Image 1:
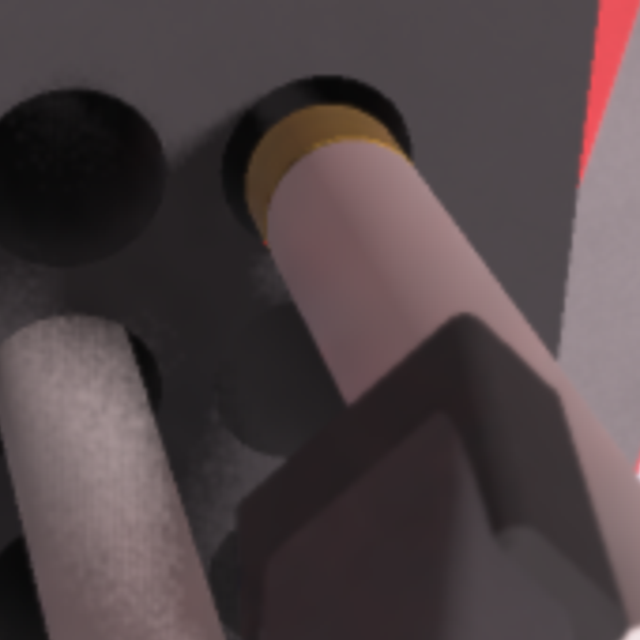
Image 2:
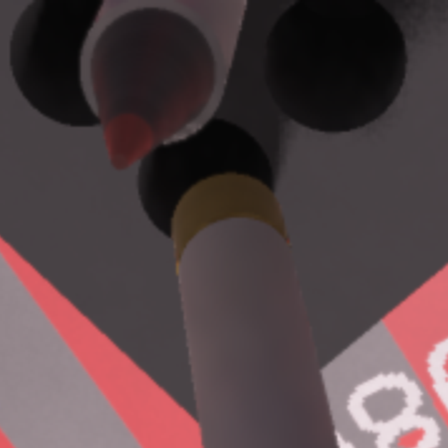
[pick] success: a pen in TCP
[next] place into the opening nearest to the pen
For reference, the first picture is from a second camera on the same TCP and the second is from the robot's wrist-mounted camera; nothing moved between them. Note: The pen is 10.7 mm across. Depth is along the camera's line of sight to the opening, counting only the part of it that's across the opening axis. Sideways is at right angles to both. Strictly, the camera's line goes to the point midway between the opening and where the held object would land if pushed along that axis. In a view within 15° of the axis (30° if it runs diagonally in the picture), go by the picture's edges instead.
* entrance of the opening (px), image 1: (316, 165)
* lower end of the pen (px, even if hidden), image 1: (323, 179)
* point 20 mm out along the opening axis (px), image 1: (385, 305)
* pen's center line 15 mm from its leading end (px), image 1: (364, 247)
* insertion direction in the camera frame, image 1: [-0.20, -0.57, 0.80]
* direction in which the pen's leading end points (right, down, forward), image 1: [-0.14, -0.41, 0.90]
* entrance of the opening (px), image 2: (205, 184)
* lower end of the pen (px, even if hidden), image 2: (226, 220)
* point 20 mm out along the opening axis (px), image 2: (184, 264)
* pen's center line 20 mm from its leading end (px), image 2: (246, 326)
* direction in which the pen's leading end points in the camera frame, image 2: [-0.04, -0.63, 0.78]
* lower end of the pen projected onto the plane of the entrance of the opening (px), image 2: (232, 193)
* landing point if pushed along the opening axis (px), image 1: (300, 132)

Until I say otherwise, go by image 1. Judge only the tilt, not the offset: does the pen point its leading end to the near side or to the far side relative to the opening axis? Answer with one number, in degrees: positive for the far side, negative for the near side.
11

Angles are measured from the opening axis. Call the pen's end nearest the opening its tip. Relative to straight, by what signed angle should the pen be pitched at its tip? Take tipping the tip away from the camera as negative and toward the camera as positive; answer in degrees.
+11°

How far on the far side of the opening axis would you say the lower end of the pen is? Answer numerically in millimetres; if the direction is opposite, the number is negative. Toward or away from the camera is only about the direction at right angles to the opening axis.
-2.9

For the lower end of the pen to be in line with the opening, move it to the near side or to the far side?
far side

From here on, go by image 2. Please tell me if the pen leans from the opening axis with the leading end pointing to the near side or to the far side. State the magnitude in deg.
near side, 3 deg

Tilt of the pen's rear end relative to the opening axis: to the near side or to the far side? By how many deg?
far side, 3 deg

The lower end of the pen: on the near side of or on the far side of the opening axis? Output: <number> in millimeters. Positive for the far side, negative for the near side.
0.3
